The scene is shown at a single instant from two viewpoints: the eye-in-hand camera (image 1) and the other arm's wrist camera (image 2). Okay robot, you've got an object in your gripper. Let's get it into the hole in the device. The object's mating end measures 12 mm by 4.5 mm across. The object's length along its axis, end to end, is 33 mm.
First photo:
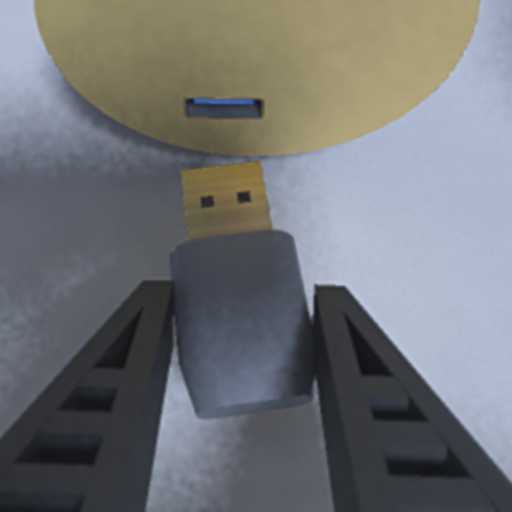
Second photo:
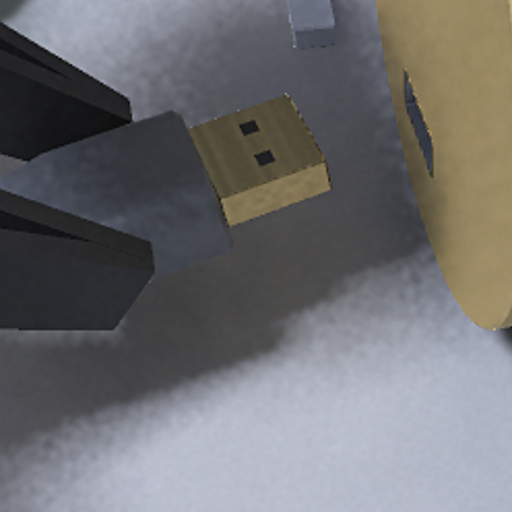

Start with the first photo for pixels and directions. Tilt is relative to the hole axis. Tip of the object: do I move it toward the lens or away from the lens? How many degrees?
Away from the lens, 5°

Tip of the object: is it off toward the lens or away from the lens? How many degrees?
Toward the lens, 5°

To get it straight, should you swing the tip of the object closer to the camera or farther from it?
farther

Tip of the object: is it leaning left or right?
Left.

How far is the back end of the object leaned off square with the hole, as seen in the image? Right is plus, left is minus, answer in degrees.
10°

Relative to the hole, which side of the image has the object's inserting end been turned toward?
Left
